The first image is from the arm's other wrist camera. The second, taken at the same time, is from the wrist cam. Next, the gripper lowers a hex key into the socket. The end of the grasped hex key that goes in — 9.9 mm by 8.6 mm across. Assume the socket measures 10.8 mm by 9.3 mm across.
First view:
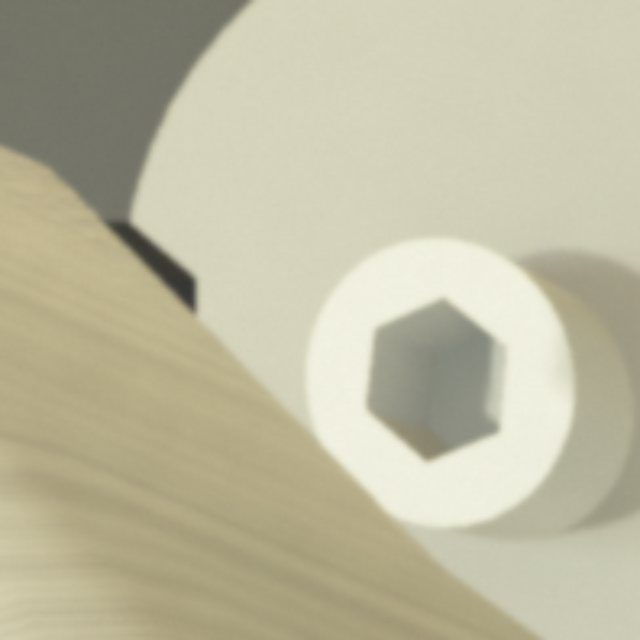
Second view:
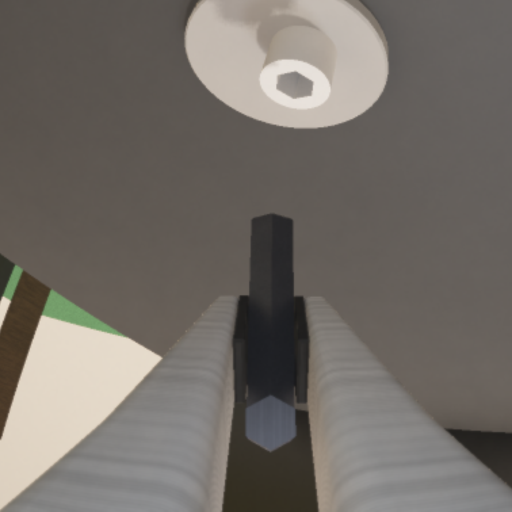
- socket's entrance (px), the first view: (435, 378)
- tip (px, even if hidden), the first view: (132, 318)
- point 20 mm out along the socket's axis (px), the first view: (312, 333)
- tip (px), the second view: (272, 222)
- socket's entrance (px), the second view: (294, 85)
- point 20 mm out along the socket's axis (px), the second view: (278, 148)
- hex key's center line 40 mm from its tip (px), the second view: (270, 414)
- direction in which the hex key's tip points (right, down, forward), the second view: [0.00, -0.85, 0.52]
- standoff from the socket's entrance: 38.7 mm
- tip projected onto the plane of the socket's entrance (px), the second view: (305, 88)
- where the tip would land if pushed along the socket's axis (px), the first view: (406, 408)
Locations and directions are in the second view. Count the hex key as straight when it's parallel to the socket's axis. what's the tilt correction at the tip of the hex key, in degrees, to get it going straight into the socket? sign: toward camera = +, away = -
+2.5°
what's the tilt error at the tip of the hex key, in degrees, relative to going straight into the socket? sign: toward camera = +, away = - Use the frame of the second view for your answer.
-2.5°
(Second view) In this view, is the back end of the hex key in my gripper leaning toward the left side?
No
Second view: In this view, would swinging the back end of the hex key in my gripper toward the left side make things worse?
No
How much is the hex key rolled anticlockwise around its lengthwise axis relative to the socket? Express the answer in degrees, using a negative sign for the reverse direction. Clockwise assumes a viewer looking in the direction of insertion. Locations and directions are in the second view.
0.8
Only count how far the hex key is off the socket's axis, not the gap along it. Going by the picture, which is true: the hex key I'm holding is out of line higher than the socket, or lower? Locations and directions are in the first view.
lower
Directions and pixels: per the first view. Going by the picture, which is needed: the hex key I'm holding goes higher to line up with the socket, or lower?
higher
